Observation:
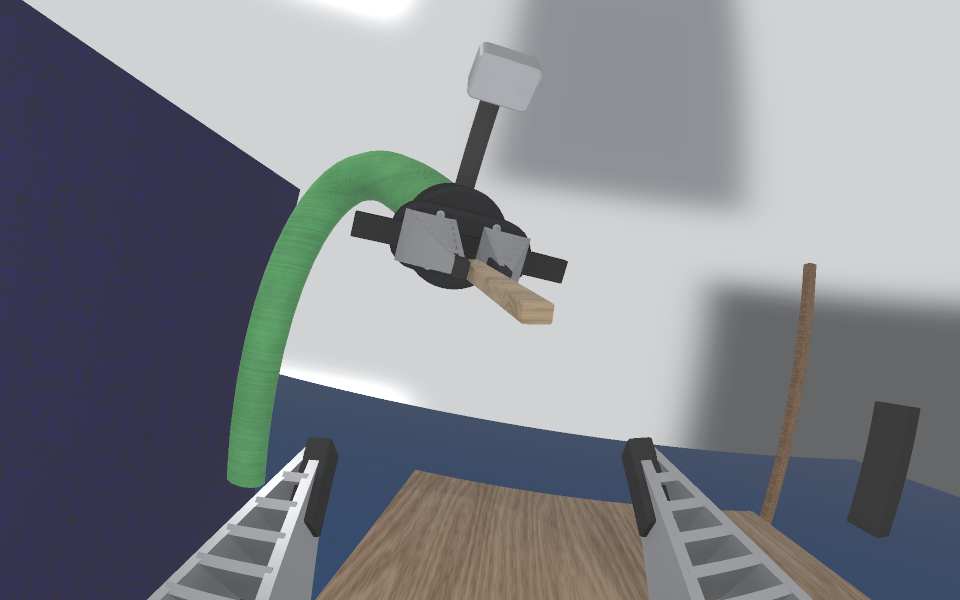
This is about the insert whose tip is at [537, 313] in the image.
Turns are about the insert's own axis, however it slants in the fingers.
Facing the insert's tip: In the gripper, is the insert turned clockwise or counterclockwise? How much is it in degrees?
9.0 degrees counterclockwise
